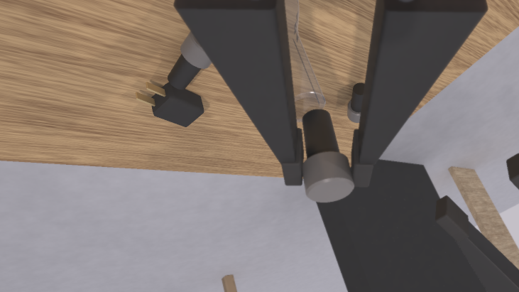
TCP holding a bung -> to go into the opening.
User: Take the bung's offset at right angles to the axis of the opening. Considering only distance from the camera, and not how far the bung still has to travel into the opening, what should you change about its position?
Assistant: Move it closer to the camera
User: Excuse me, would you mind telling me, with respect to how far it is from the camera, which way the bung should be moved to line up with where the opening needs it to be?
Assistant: Nearer the camera
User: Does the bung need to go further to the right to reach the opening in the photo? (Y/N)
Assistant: N
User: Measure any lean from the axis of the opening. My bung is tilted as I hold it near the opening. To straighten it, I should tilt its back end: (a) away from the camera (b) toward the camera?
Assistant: a
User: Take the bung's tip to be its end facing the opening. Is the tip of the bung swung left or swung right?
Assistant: It's swung right.
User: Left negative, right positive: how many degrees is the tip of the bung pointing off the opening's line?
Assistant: 9°
